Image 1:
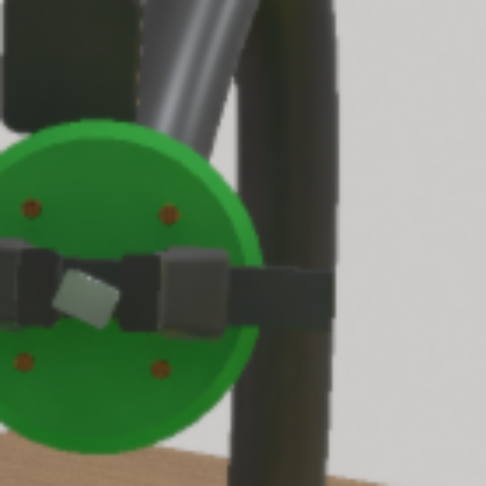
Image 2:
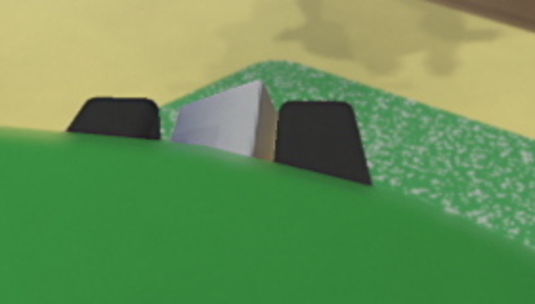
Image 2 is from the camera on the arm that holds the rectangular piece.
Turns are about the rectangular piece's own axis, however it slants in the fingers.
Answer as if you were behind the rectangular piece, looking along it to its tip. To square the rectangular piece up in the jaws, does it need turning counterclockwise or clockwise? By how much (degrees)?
22 deg clockwise
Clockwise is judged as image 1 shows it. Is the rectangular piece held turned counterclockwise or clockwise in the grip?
clockwise
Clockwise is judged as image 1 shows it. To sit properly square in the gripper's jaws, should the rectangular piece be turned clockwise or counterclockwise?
counterclockwise
